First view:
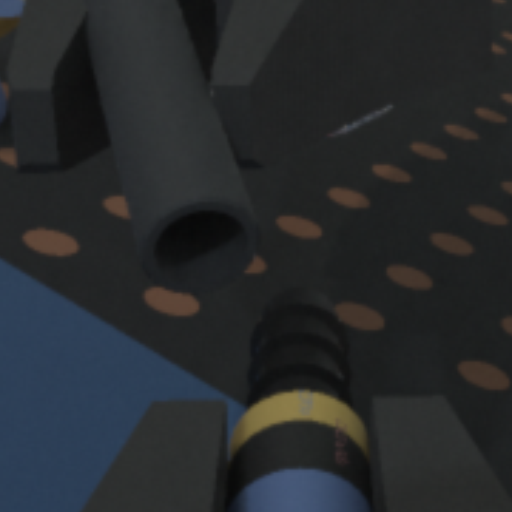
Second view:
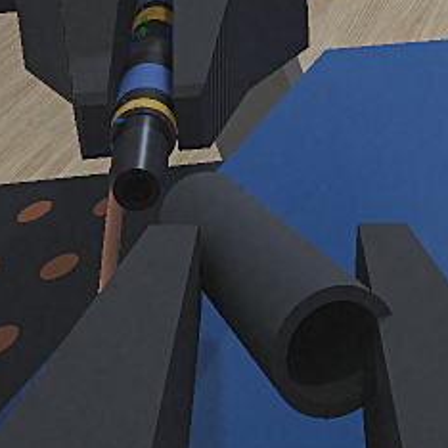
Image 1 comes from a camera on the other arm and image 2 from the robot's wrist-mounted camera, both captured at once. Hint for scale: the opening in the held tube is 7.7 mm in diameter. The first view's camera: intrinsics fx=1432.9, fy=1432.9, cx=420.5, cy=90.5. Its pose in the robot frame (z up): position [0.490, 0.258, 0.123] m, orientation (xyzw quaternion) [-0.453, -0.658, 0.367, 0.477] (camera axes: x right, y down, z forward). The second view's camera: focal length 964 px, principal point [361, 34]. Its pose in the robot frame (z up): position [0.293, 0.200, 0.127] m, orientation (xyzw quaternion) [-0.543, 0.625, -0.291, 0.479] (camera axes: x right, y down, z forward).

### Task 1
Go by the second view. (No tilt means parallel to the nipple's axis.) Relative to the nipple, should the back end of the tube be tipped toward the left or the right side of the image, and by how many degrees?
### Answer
Toward the left side, 12 degrees
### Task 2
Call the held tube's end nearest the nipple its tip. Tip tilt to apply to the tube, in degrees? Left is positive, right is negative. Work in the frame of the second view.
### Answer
-12°
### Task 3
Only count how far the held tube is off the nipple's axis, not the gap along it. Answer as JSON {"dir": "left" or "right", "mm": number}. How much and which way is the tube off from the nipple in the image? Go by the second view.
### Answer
{"dir": "right", "mm": 7.8}
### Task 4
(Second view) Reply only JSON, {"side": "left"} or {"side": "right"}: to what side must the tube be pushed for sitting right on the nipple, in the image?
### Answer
{"side": "left"}
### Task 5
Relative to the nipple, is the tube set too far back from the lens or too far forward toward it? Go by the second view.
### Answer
Too far forward toward the lens, 1.9 mm.
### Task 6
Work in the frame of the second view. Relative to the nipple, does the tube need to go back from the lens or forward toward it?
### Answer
Back from the lens, 1.9 mm.
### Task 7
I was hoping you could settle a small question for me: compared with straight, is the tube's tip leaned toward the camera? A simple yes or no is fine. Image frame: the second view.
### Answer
No
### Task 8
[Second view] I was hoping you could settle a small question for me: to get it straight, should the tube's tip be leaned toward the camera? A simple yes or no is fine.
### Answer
Yes
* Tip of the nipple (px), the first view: [299, 320]
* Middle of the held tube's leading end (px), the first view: [201, 248]
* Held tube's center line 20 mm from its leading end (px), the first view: [161, 117]
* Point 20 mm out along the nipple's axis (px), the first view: [299, 205]
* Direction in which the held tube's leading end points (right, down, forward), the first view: [0.31, 0.52, -0.80]
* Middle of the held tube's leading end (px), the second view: [203, 215]
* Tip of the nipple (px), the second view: [136, 189]
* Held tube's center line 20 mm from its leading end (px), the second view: [254, 267]
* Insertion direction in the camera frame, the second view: [-0.17, -0.28, 0.94]
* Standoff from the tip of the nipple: 10.2 mm
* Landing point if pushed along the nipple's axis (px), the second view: [202, 176]
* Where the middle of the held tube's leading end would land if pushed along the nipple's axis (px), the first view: [192, 311]
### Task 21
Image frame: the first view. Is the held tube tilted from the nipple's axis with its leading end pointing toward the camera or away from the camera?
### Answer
Away
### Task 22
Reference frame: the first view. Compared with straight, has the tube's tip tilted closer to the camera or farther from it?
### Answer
Farther from the camera.
